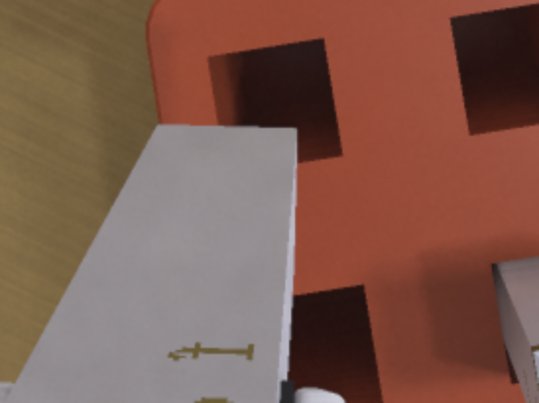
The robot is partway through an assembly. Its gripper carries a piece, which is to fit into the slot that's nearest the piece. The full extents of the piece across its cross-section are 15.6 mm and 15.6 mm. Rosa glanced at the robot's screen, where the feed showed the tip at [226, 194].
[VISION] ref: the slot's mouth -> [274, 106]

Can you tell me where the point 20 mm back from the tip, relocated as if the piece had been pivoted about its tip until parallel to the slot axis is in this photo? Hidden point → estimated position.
[208, 255]
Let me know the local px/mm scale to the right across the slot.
6.7
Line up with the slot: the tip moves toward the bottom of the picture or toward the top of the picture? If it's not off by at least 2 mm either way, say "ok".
ok
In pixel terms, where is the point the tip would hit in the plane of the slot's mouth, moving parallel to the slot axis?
[251, 110]
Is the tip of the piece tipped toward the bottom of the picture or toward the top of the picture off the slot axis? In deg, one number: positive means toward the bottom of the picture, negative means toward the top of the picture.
-1
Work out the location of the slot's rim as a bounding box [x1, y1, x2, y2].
[207, 37, 343, 175]
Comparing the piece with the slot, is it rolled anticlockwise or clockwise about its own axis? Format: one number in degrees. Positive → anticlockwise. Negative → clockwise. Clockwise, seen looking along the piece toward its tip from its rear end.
-11
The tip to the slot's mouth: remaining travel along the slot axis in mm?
Unclear from nearly end-on: roughly 36 to 55 mm. A side view would help.
